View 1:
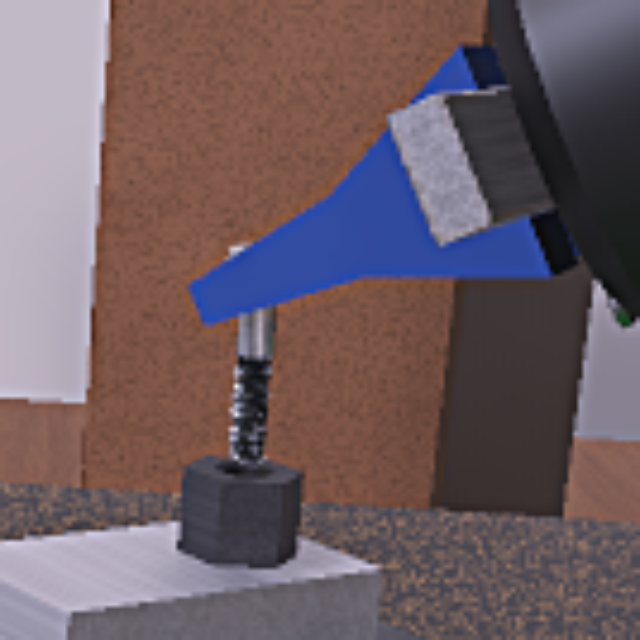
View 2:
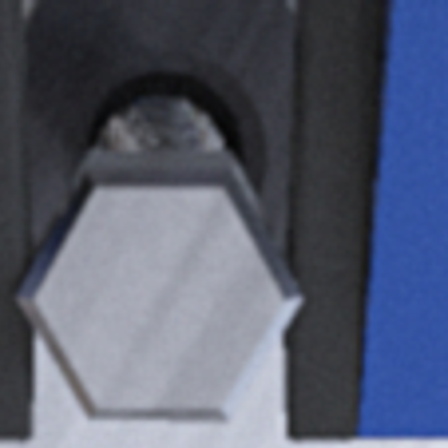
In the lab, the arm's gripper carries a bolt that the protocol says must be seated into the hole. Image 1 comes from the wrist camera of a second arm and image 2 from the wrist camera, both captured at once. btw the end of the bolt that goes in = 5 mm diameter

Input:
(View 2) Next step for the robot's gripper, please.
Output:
It's lined up and straight, so slide it straight in.
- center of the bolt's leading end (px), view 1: (246, 458)
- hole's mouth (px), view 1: (244, 469)
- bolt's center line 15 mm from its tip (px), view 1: (255, 345)
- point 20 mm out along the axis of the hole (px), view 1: (257, 318)
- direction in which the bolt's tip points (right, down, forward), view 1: [-0.09, 0.94, 0.34]
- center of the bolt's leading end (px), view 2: (159, 161)
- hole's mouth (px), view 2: (164, 157)
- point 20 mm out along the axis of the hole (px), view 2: (162, 250)
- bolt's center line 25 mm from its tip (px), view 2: (159, 284)
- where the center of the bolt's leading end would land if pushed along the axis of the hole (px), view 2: (159, 155)
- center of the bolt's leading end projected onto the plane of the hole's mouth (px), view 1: (245, 469)
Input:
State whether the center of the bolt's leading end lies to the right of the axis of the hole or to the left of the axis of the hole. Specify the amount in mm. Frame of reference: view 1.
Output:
right, 0.1 mm
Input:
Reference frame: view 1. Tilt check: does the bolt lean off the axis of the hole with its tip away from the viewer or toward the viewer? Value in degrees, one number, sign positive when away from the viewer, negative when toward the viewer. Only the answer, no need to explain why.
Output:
0
